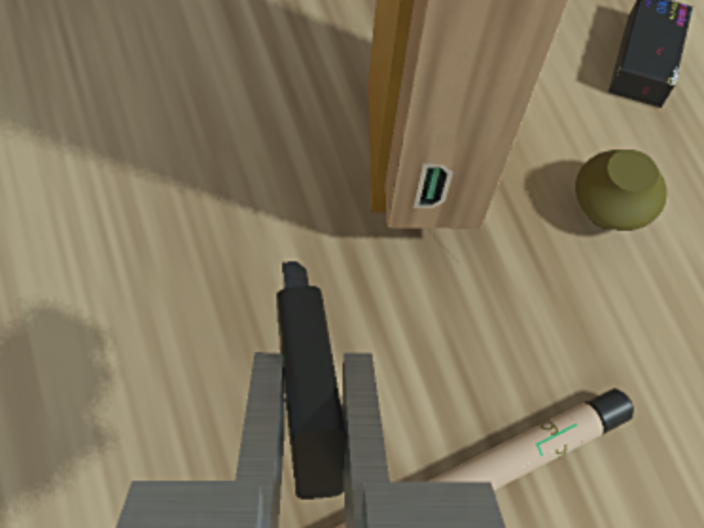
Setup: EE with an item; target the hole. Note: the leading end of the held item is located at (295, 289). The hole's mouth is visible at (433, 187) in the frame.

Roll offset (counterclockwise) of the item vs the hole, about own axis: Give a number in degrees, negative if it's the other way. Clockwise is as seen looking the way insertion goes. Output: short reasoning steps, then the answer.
Across its tip, its midline runs from (283, 290) to (307, 288)
Matched to the hole, that would run from (283, 290) to (307, 288)
So it's rolled about 0°
Answer: 0
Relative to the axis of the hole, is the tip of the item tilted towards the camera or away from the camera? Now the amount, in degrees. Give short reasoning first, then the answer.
If it were straight, the item would be seen about 62° from end-on
It's seen about 42° from end-on
Its rear end leans 62 - 42 = 20° towards the camera, so its tip points away from the camera
Answer: 20° away
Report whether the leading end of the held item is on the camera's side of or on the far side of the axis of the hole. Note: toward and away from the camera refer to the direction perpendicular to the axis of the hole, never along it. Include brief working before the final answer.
Tip at (295, 289), hole at (433, 187)
Gap along the axis ≈ 36.2 mm
Pushed straight in, it lands at (297, 131)
Its miss has a component of 60.2 px towards the camera
Scale that way ≈ 2.93 px/mm
Offset = 60.2 / 2.93 = 20.5 mm
Answer: camera's side
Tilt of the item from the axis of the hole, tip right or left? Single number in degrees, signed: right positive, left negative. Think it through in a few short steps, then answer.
Tip at (295, 289)
30 mm back along its center line: (312, 411)
If it were straight, that would be at (292, 440)
The difference has a component of 24.7 px right
At about 5.84 px/mm, that's 24.7 / 5.84 = 4.2 mm
Its rear end leans asin(4.2 / 30) = 8° that way, so its tip points left
Answer: -8
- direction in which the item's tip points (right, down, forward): [-0.13, -0.77, 0.63]
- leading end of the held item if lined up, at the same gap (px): (441, 331)
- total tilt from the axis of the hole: 21°
